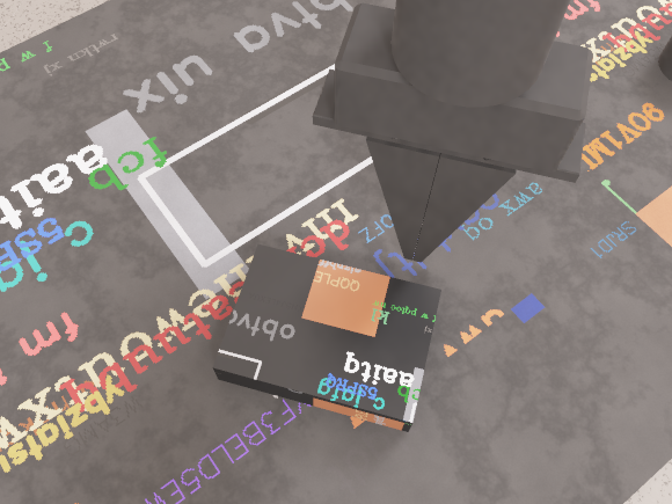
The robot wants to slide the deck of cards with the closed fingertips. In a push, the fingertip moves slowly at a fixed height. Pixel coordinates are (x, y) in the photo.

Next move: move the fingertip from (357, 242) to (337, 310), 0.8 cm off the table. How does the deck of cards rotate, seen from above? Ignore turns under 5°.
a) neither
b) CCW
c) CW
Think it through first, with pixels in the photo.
In the photo, it goes mostly down.
The center of mass is at (330, 334).
The push's line passes through the center of mass.
Pushing down, through the center of mass, slides it with almost no turn.
Answer: a
